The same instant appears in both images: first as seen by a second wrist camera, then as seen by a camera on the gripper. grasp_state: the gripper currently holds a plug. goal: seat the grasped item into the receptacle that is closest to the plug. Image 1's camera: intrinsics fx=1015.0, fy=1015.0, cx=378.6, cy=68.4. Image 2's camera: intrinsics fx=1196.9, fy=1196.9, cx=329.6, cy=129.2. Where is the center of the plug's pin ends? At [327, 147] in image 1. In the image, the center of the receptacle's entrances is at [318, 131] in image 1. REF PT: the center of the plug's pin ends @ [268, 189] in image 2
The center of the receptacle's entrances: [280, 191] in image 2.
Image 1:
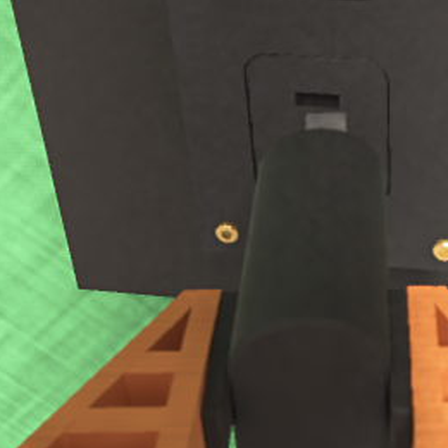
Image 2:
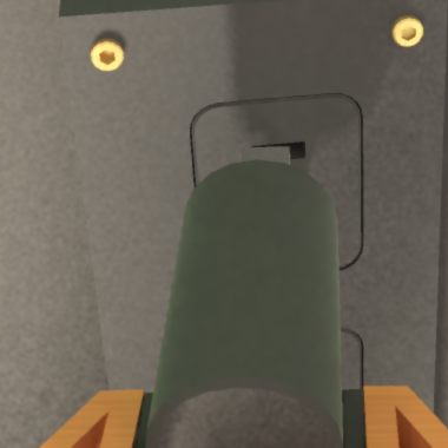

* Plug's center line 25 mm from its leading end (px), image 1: [321, 247]
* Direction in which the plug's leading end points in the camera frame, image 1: [-0.01, -0.51, 0.86]
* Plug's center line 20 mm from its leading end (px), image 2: [262, 278]
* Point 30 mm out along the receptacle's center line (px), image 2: [309, 323]
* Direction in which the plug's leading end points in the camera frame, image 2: [-0.01, -0.51, 0.86]
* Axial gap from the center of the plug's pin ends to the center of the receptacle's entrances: 2 mm
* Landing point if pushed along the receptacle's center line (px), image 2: [266, 182]
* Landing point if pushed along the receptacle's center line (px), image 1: [330, 140]
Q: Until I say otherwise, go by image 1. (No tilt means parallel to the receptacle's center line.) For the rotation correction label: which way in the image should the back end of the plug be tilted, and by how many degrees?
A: Left, 8°
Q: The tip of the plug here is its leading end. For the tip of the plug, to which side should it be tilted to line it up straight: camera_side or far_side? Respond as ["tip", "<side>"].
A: ["tip", "camera_side"]
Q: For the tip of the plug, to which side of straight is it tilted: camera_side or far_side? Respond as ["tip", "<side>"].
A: ["tip", "far_side"]
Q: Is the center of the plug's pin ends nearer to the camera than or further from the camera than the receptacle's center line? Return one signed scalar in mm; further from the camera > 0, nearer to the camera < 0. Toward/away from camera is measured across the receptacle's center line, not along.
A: 1
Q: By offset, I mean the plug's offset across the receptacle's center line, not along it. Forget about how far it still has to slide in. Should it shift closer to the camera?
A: Yes
